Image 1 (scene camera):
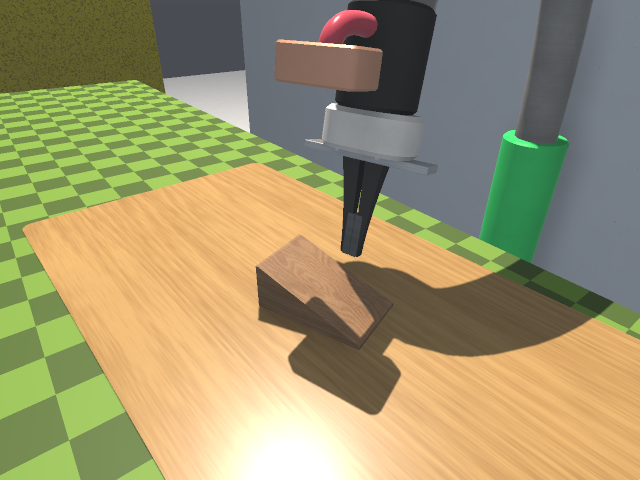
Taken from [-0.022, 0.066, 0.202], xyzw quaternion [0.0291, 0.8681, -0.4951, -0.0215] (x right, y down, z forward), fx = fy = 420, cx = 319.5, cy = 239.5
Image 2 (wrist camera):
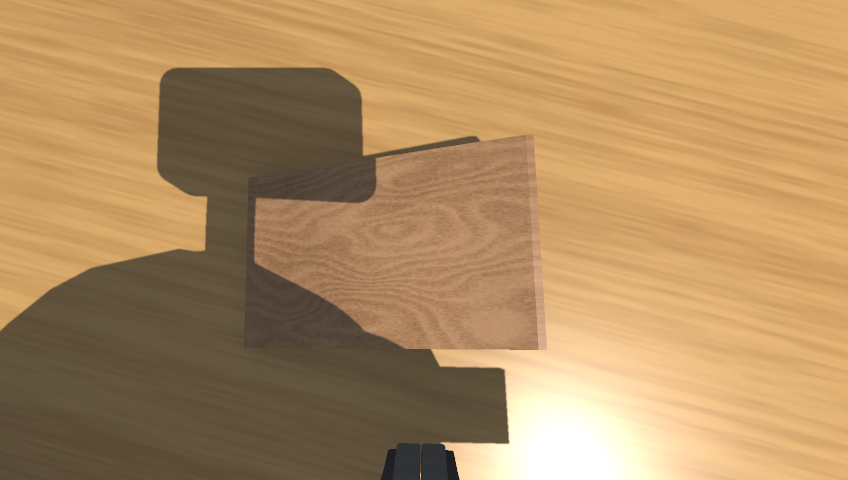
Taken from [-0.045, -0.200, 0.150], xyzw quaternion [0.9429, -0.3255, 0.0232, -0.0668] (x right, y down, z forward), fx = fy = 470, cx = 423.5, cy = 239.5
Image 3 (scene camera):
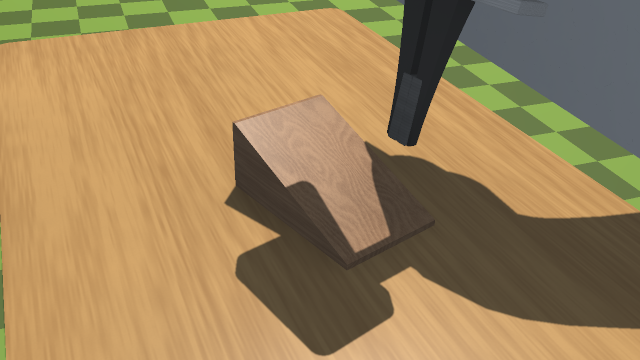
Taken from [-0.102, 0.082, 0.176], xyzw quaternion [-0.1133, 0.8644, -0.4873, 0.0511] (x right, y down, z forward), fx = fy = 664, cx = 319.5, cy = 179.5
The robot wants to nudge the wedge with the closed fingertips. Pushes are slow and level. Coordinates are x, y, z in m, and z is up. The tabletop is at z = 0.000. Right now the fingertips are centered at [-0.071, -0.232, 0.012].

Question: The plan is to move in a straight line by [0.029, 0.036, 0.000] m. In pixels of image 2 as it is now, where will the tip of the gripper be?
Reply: [422, 291]

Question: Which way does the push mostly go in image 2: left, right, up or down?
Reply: up

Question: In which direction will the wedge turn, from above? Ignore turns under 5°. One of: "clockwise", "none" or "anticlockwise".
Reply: none
